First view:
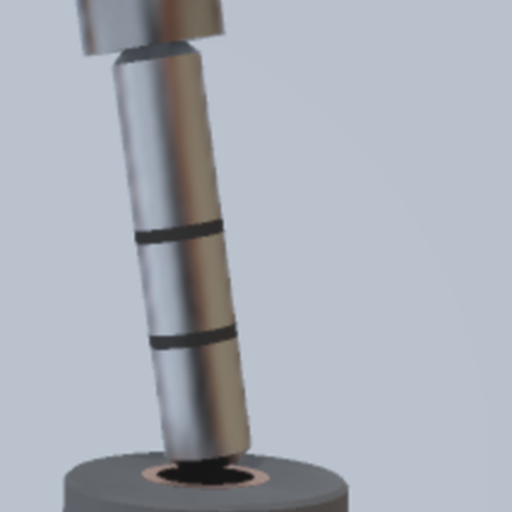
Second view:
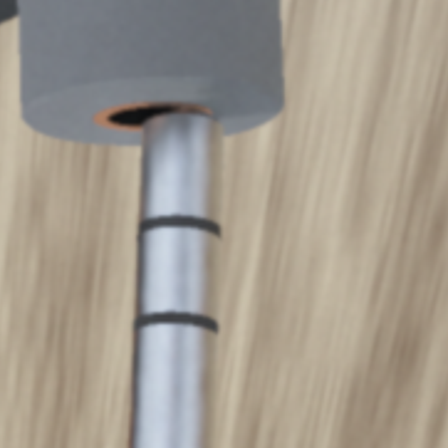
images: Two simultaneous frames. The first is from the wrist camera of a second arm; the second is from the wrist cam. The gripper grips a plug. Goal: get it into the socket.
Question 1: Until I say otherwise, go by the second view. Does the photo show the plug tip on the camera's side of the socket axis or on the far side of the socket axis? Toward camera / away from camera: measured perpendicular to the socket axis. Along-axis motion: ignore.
camera's side
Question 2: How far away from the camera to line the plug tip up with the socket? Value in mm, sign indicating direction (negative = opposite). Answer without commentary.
0.8
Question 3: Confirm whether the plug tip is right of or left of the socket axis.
right
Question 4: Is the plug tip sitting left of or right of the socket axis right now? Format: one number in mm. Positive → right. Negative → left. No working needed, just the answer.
2.4
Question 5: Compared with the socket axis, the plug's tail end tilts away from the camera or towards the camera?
towards
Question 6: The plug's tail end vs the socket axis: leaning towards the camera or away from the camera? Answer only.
towards
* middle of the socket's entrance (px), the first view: (205,476)
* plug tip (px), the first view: (210,463)
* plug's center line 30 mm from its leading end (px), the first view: (154,45)
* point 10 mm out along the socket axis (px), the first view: (209,336)
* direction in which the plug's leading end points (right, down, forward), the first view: [0.15, 0.97, 0.18]
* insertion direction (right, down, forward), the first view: [-0.01, 0.98, 0.20]
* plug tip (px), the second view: (183,118)
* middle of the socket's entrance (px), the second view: (152,116)
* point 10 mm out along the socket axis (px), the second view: (156,243)
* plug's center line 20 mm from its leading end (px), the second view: (173,368)
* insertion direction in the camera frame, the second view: [-0.02, -0.99, 0.14]
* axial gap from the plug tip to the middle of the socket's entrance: 0.5 mm
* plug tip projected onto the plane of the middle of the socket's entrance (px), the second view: (183,112)
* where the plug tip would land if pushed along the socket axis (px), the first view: (209,469)
